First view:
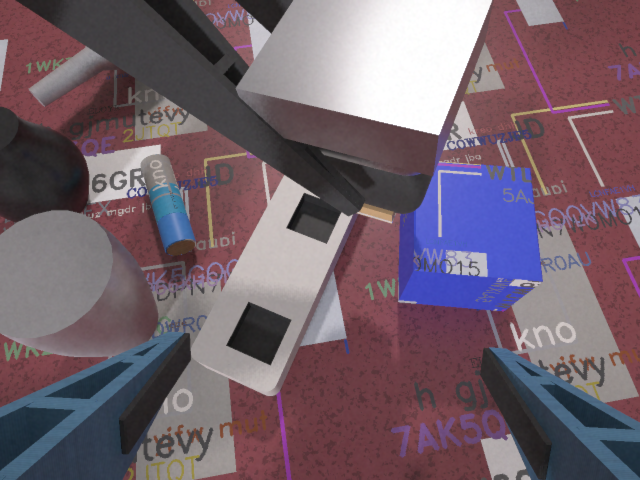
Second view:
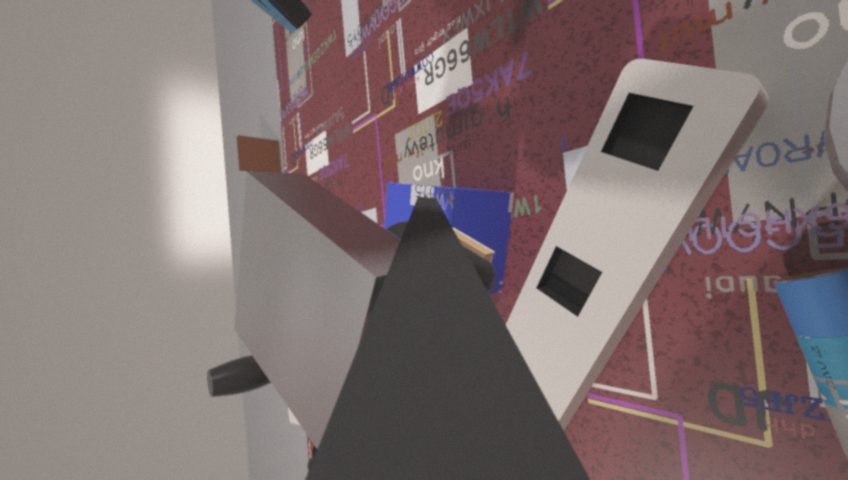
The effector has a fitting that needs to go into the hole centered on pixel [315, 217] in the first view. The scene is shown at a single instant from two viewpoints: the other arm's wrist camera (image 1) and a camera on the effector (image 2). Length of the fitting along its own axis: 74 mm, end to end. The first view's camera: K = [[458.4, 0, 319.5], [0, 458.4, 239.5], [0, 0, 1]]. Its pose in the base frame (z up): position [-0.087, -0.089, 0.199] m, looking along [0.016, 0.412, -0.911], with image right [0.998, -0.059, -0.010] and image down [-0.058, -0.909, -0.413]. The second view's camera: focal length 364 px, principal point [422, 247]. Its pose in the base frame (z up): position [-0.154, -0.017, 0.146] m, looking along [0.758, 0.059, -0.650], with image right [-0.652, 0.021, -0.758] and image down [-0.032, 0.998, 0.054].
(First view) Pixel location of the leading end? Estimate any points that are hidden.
[376, 201]

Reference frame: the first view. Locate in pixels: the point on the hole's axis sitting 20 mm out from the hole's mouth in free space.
[314, 195]

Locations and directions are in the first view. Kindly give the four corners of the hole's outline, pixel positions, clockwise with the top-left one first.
[303, 192], [343, 207], [326, 244], [285, 228]

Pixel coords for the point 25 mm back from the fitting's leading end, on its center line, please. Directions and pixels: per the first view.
[374, 162]

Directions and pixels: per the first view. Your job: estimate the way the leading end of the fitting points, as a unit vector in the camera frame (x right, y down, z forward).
[0.14, 0.46, 0.88]

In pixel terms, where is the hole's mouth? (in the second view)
[566, 280]

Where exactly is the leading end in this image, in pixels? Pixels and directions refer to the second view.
[471, 260]

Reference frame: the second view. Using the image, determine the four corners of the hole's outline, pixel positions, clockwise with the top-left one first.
[555, 245], [602, 272], [577, 317], [535, 288]

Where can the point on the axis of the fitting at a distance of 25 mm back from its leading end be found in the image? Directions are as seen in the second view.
[427, 272]

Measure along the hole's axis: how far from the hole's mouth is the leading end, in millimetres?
27 mm

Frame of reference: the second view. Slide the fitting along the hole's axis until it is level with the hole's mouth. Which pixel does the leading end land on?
[513, 255]

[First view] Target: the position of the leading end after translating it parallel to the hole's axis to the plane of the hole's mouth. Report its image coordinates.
[370, 231]

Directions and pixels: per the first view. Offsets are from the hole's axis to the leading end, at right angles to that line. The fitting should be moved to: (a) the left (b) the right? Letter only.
a

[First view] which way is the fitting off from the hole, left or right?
right

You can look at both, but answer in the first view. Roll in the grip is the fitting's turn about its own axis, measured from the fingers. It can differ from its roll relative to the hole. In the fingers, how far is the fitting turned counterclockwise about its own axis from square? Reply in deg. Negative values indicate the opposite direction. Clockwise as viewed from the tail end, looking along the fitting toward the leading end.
-2

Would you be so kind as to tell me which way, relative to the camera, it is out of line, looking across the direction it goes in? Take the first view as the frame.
Toward the camera

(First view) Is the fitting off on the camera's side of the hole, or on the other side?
the camera's side

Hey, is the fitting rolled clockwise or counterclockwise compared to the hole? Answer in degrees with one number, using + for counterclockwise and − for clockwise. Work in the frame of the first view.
0

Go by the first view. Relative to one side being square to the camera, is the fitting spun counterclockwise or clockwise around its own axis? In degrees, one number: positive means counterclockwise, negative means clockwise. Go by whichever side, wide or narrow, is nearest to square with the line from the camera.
-23

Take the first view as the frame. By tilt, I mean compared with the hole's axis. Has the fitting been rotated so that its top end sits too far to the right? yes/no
no

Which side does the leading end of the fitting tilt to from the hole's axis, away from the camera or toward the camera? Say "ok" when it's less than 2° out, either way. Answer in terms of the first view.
Toward

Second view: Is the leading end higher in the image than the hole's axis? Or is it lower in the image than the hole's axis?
Higher

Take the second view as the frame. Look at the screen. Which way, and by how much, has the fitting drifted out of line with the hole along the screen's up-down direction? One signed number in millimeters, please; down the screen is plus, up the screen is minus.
-13 mm

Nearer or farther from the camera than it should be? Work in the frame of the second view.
farther
